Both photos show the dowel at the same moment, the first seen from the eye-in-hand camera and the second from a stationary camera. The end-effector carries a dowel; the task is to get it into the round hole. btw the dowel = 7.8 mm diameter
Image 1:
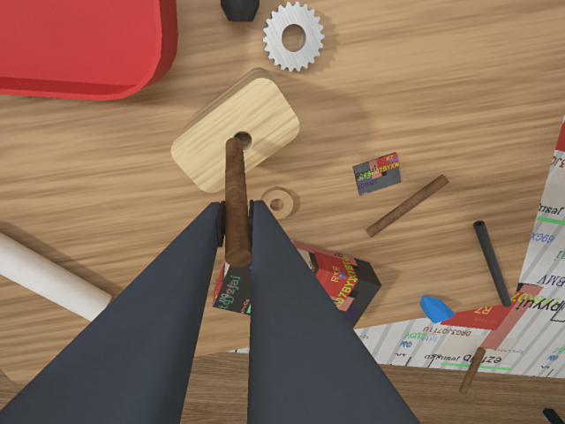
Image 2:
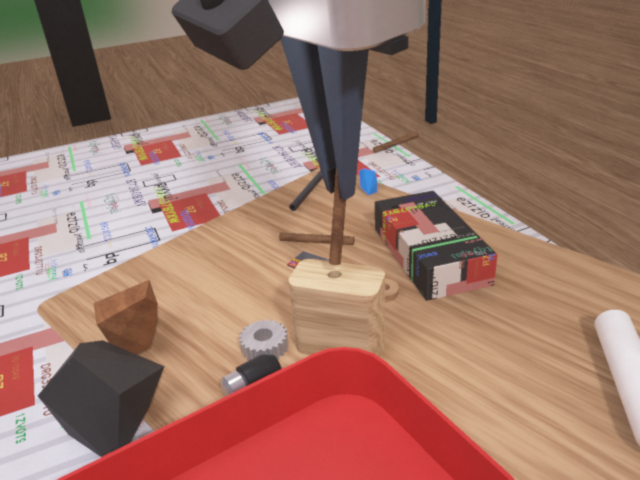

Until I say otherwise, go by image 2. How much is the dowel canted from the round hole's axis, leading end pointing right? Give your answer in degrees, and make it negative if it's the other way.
-7

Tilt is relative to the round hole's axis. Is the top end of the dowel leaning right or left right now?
Right

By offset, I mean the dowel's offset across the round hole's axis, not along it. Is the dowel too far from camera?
No

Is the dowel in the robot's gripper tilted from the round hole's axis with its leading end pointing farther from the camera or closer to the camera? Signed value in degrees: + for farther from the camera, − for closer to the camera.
-9

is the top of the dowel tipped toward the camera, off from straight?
no

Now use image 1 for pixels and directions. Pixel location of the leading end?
(234, 145)

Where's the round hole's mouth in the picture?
(242, 141)

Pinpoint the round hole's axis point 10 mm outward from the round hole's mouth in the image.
(242, 147)

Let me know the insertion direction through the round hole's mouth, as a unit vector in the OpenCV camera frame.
[-0.09, -0.47, 0.88]

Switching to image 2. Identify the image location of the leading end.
(334, 262)

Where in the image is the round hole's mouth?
(334, 273)

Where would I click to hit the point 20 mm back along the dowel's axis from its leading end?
(337, 234)

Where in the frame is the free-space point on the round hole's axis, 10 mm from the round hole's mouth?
(333, 261)

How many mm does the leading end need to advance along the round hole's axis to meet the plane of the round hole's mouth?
11.4 mm

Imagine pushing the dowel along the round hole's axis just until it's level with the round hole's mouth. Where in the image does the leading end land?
(335, 277)

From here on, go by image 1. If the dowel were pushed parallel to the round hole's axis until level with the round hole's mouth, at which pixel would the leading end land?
(235, 138)
